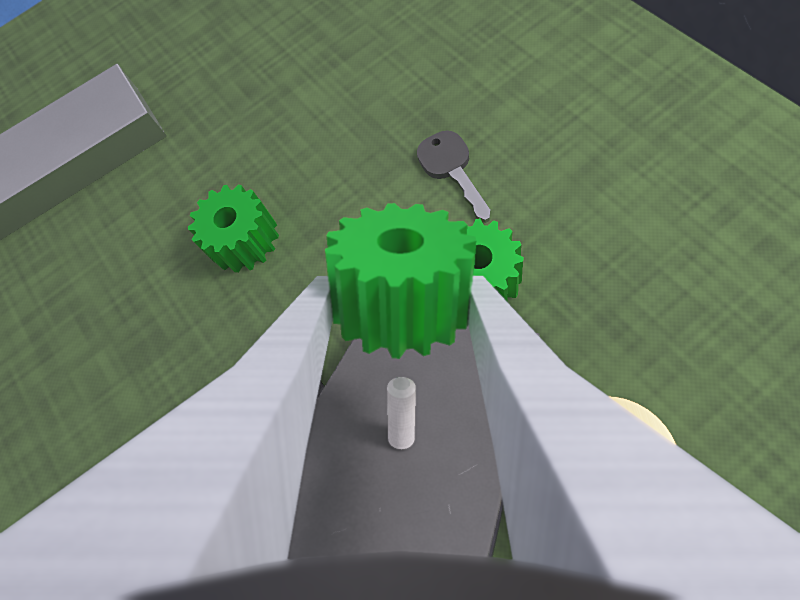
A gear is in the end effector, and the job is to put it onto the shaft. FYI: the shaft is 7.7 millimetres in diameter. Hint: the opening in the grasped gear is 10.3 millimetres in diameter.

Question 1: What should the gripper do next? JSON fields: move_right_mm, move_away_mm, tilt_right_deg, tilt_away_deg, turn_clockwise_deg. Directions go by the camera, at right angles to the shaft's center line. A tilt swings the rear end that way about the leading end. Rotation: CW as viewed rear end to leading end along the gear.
{"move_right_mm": 0.1, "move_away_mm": 1.0, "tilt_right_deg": 0, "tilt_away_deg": 0, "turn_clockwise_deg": 0}

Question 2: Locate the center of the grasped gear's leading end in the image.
(401, 310)

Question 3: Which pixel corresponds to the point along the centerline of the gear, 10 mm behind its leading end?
(400, 276)

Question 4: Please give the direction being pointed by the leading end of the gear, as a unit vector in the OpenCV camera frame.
[0.01, 0.78, 0.63]

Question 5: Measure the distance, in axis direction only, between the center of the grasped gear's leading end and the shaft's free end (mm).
26

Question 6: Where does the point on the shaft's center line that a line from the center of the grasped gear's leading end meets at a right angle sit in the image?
(401, 307)

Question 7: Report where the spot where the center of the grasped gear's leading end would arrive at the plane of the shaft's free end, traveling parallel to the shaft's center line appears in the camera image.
(400, 386)
